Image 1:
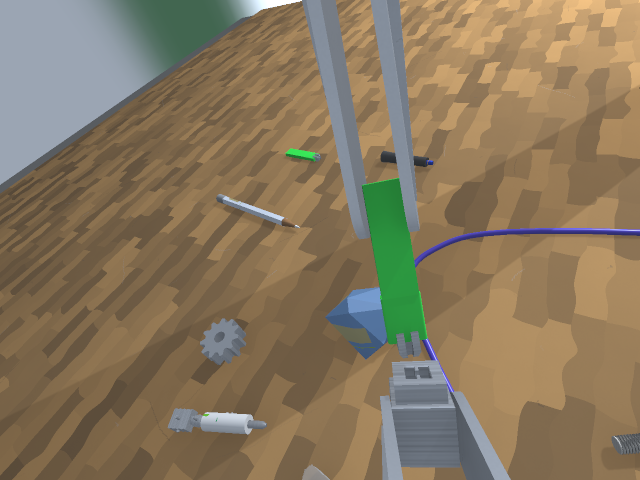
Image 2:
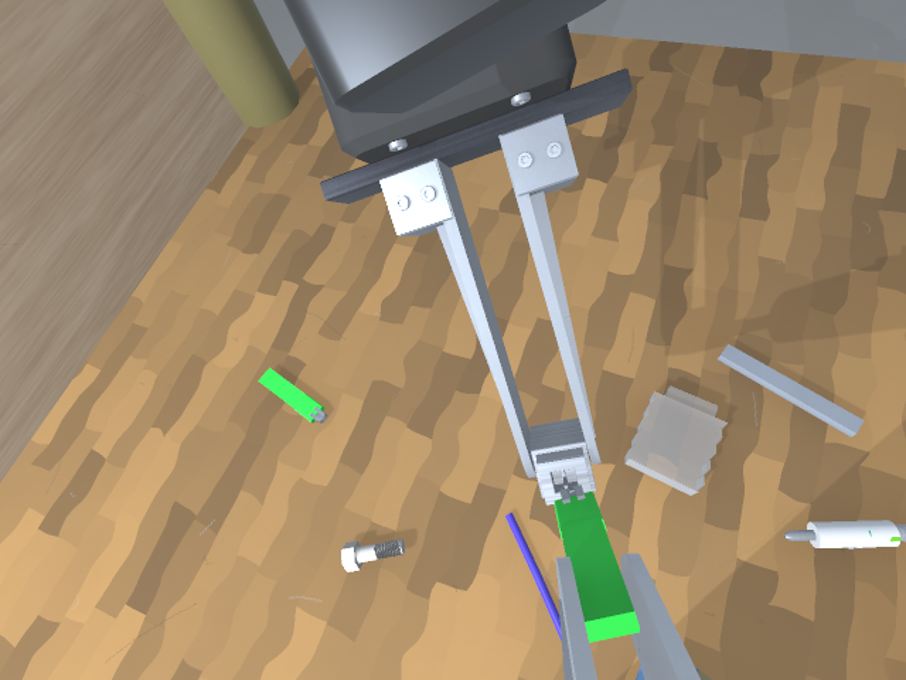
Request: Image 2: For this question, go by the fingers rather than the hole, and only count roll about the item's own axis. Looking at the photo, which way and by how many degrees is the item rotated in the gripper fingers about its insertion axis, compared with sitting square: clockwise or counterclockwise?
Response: counterclockwise, 11°
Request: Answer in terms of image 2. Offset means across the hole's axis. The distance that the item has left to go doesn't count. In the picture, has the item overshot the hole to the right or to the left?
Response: It has overshot to the right.
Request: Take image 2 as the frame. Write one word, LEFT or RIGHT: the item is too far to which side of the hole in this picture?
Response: RIGHT
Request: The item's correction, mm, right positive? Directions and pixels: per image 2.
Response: -1.7 mm
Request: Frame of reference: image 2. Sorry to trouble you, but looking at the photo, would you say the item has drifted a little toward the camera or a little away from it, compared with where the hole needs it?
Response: away
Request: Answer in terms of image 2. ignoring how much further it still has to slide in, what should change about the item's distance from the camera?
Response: make it closer
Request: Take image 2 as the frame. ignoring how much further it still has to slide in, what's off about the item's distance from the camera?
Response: it's too far
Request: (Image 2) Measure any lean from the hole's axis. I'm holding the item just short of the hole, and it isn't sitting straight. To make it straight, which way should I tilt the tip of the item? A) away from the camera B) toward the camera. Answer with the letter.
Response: B
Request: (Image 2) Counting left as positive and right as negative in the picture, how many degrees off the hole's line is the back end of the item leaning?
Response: -4°
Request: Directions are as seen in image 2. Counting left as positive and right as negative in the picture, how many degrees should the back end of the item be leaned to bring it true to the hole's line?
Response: 4°
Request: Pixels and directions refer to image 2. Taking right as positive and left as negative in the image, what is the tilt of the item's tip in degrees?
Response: -4°
